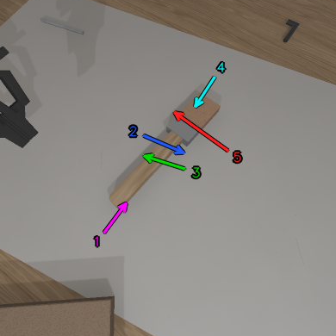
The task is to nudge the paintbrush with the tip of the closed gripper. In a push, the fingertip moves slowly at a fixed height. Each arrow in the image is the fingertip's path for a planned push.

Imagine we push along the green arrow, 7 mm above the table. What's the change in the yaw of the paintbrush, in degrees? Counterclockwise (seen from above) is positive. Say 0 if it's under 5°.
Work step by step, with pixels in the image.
The push goes from [184, 168] to [144, 156].
In the image, it goes mostly left.
The center of mass is at [173, 140].
The push's line passes below the center of mass.
Pushing left, below the center of mass, turns it clockwise.
Answer: -22
